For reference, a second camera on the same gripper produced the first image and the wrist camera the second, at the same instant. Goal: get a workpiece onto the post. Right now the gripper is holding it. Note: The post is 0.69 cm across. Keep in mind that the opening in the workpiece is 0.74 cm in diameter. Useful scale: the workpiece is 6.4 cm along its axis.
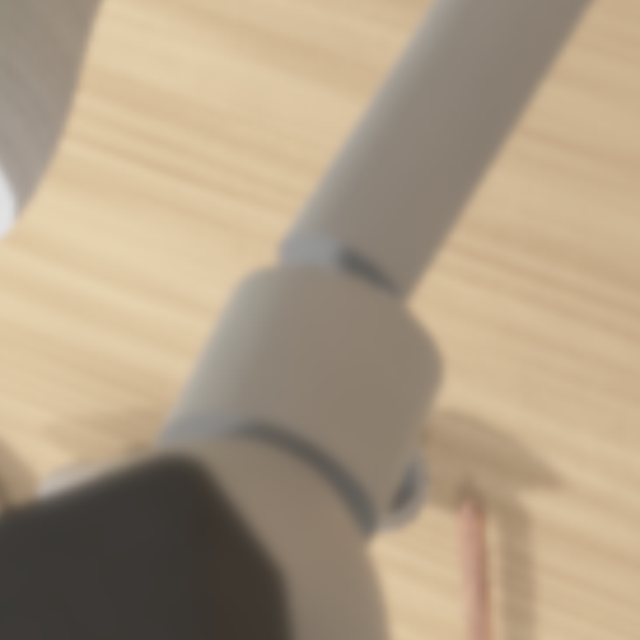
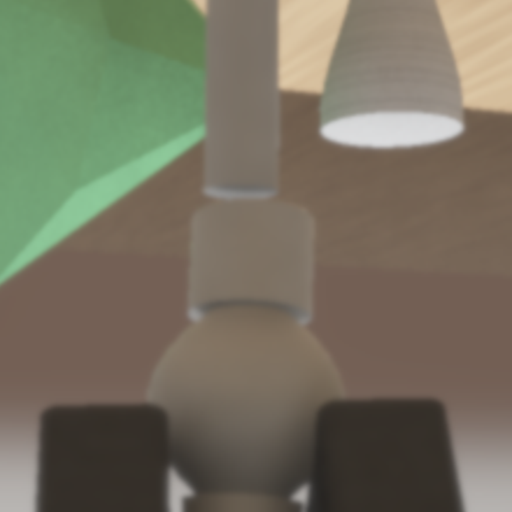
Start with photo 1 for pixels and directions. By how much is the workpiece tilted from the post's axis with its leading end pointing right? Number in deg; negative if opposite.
-5

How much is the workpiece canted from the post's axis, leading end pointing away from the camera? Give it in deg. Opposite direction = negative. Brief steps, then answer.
Leading end at (336, 337)
10 mm back along its center line: (260, 498)
If it were straight, that would be at (236, 498)
The difference has a component of 10.6 px toward the camera
At about 8.27 px/mm, that's 10.6 / 8.27 = 1.3 mm
Its tail end leans asin(1.3 / 10) = 7° that way, so its leading end points away from the camera
=> 7

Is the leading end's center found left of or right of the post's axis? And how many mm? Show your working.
Leading end at (336, 337), post at (338, 280)
Gap along the axis ≈ 2.5 mm
Pushed straight on, it lands at (361, 297)
Its miss has a component of 27.7 px right
Scale that way ≈ 20.54 px/mm
Offset = 27.7 / 20.54 = 1.3 mm
=> Right, 1.3 mm
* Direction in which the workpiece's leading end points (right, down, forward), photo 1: [0.42, -0.78, 0.45]
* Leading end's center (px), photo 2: (253, 217)
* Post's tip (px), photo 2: (241, 192)
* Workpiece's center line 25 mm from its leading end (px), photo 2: (243, 485)
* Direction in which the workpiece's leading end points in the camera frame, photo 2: [0.05, -0.97, 0.22]
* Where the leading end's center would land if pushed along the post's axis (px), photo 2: (253, 190)

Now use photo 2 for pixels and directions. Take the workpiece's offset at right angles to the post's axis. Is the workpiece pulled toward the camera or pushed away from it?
pulled
